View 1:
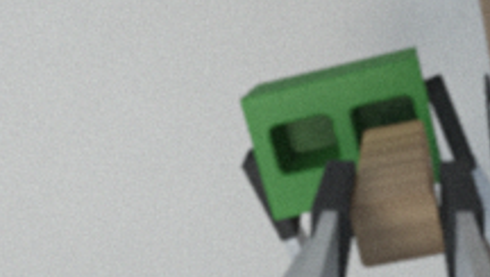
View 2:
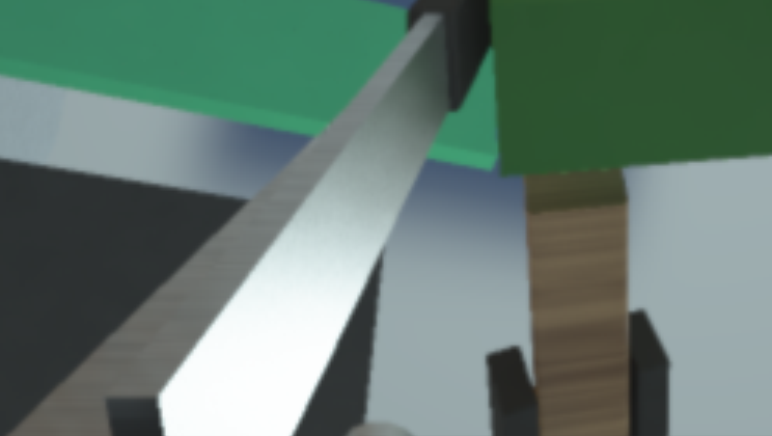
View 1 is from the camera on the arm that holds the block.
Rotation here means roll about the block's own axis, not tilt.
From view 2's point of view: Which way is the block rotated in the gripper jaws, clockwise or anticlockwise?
clockwise
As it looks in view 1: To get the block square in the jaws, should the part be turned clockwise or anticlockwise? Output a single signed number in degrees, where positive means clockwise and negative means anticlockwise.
12
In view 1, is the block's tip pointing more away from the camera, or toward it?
away
